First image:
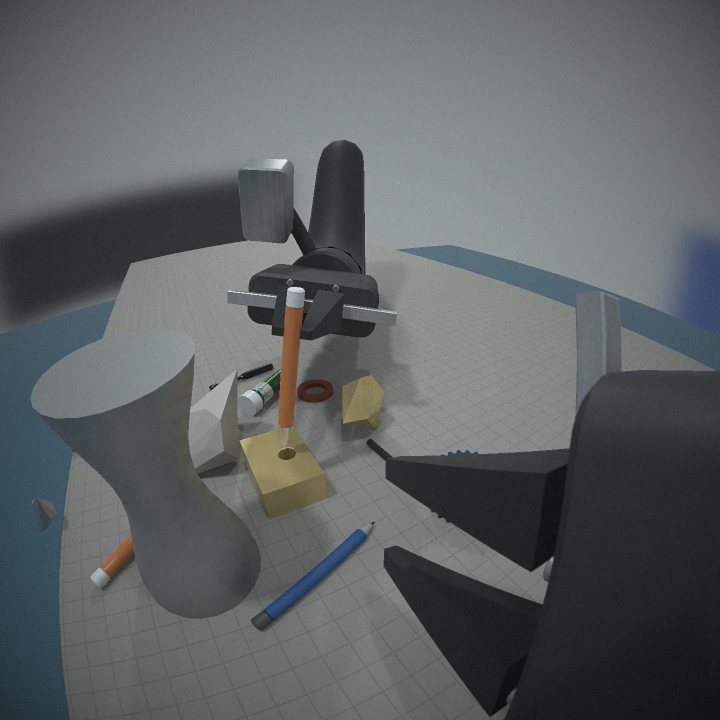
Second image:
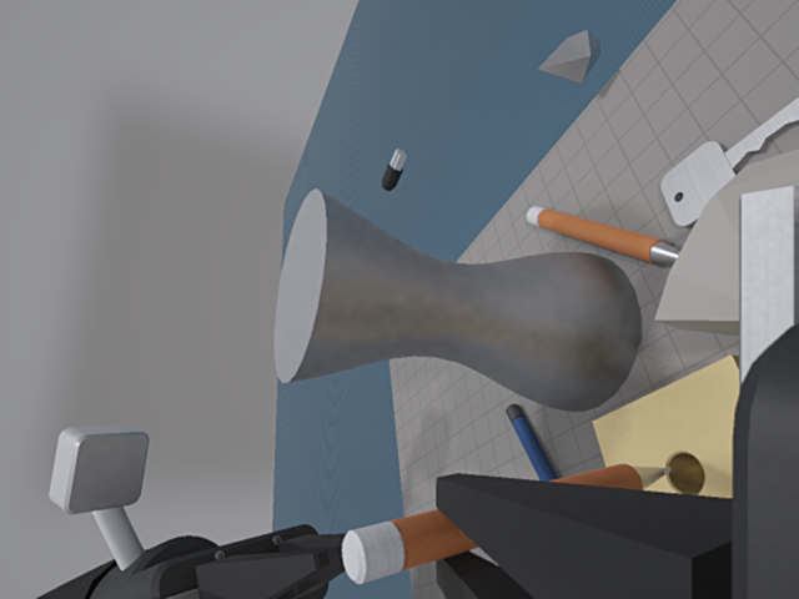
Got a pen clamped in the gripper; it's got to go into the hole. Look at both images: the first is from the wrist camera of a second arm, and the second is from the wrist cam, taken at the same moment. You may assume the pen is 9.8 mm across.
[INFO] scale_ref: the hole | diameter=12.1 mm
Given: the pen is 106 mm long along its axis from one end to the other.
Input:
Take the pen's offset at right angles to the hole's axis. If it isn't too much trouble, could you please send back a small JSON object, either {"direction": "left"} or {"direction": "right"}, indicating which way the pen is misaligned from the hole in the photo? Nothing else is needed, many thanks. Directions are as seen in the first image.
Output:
{"direction": "left"}
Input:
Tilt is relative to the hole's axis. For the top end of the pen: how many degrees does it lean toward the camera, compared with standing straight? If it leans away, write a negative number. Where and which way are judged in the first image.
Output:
-3°
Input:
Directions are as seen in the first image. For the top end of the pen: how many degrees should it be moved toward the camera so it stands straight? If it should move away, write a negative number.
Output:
+3°
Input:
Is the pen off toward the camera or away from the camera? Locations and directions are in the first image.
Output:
toward the camera
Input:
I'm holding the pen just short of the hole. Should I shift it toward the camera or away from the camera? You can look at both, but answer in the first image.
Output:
I should shift it away from the camera.
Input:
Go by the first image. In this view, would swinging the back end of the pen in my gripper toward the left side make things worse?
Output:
No
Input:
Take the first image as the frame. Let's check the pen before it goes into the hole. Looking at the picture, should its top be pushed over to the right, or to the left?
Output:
Left
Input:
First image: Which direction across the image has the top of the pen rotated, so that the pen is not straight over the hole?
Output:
Right
